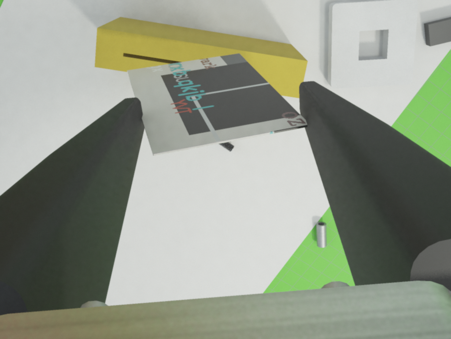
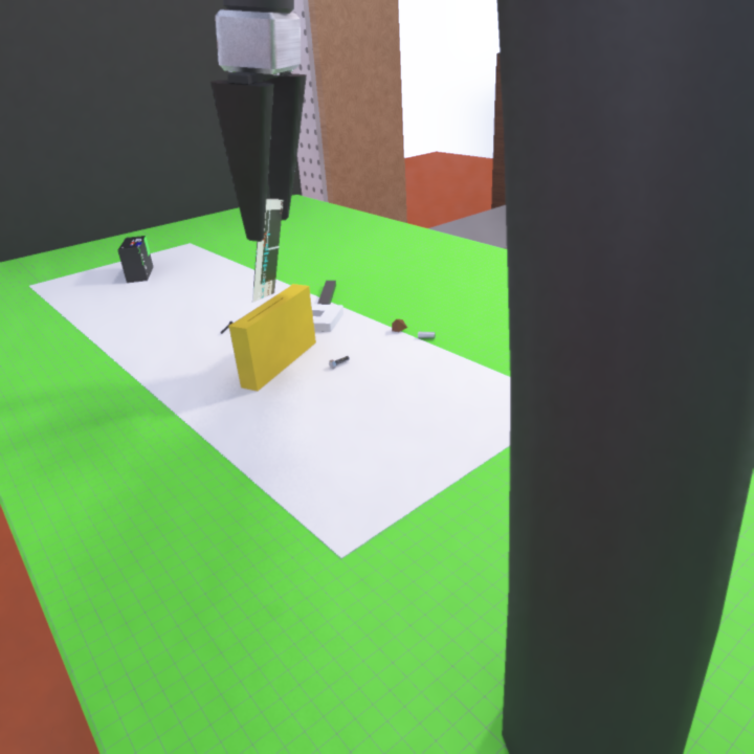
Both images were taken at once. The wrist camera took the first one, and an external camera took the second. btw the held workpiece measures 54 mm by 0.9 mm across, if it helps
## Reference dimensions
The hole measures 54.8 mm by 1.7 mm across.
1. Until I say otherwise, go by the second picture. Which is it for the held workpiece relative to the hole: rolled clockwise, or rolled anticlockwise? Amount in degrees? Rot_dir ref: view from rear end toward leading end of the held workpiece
Anticlockwise, 14°
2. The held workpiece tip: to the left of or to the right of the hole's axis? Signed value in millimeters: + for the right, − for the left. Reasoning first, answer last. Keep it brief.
Leading end at (263, 297), hole at (265, 309)
Gap along the axis ≈ 9.6 mm
Pushed straight in, it lands at (265, 307)
Its miss has a component of 0.2 px to the left
Scale that way ≈ 1.12 px/mm
Offset = 0.2 / 1.12 = 0.2 mm
Answer: -0.2
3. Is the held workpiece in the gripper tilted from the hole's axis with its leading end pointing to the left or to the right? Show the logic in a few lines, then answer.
Leading end at (263, 297)
50 mm back along its center line: (268, 241)
If it were straight, that would be at (255, 243)
The difference has a component of 13.9 px to the right
At about 1.16 px/mm, that's 13.9 / 1.16 = 12.0 mm
Its rear end leans asin(12.0 / 50) = 14° that way, so its leading end points to the left
Answer: Left
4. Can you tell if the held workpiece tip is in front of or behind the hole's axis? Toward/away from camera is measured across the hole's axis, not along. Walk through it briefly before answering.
Leading end at (263, 297), hole at (265, 309)
Gap along the axis ≈ 9.6 mm
Pushed straight in, it lands at (265, 307)
Its miss has a component of 1.6 px away from the viewer
Scale that way ≈ 0.42 px/mm
Offset = 1.6 / 0.42 = 3.8 mm
Answer: Behind
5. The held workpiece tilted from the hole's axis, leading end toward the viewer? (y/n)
Yes
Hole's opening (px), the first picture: (179, 63)
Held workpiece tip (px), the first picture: (184, 62)
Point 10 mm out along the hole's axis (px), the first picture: (177, 66)
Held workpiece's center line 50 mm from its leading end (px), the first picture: (208, 100)
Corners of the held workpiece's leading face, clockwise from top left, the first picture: (129, 69), (236, 53), (236, 55), (130, 71)
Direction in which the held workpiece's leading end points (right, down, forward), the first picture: [-0.26, -0.47, 0.84]
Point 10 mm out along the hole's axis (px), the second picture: (264, 298)
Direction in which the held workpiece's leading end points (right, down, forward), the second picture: [-0.14, 0.94, 0.31]
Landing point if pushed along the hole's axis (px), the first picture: (185, 59)
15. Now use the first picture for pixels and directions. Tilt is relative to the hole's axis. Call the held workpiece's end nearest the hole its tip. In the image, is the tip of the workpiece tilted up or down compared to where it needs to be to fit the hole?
up
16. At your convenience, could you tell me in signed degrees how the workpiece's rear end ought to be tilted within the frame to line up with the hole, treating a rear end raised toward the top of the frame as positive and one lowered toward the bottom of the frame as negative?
+8°
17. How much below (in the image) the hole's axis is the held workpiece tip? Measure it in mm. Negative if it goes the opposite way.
-2.0
